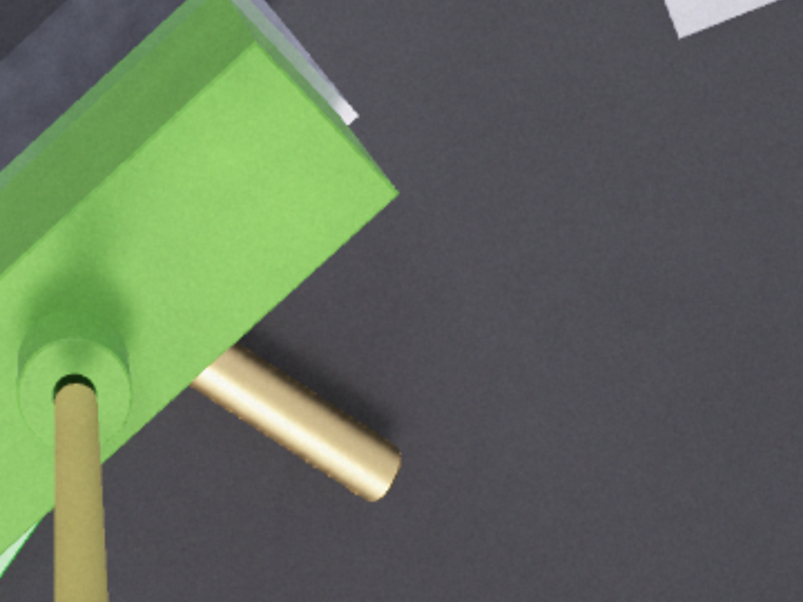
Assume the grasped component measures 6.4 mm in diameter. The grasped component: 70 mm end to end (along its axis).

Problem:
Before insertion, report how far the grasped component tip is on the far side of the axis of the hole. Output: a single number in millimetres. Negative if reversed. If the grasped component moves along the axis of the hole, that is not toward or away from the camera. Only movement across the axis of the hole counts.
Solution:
-2
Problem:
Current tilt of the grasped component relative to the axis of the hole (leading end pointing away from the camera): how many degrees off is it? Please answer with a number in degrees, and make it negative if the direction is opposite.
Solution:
-6
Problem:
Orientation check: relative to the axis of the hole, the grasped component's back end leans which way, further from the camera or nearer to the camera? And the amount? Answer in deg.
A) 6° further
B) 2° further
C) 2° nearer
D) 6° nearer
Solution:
A
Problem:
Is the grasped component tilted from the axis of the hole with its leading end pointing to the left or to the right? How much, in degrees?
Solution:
Right, 1°
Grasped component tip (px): x=76, y=403
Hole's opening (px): x=74, y=395
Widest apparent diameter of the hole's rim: 45 px
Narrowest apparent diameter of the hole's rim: 44 px
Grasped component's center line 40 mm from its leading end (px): x=80, y=583
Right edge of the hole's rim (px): x=97, y=394
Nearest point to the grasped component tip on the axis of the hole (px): x=75, y=418
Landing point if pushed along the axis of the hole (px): x=75, y=381
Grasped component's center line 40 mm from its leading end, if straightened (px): x=83, y=549
